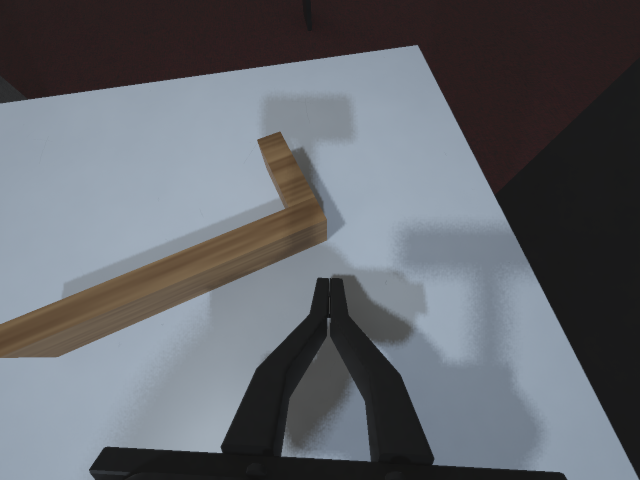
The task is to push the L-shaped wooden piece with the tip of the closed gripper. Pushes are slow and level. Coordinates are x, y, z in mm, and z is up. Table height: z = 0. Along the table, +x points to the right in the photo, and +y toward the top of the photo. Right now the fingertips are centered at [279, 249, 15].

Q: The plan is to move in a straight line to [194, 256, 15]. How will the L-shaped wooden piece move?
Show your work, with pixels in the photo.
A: The push goes from [329, 289] to [181, 277].
In the photo, it goes mostly left.
The center of mass is at [214, 250].
The push's line passes below the center of mass.
Pushing left, below the center of mass, turns it clockwise.
Answer: It slides, and turns clockwise by about 10° (seen from above).
